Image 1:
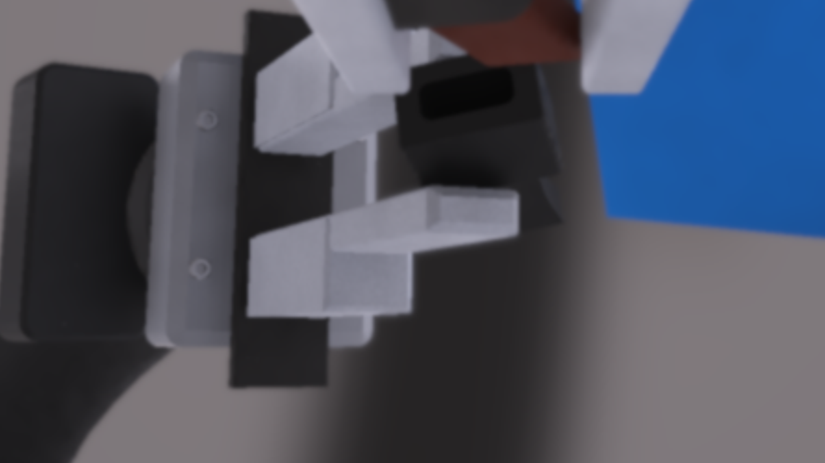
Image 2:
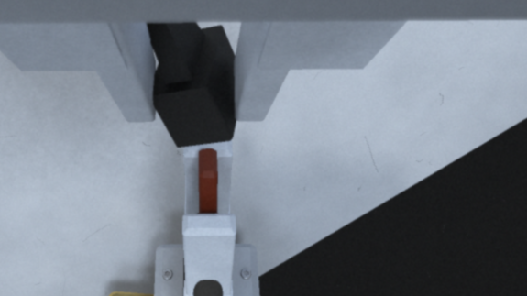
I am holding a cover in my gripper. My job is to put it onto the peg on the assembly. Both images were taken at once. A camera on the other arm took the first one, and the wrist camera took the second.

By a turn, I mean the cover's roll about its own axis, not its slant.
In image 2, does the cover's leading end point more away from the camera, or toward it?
away
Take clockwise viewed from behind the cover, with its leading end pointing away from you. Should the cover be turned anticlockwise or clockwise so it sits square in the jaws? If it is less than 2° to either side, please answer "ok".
anticlockwise
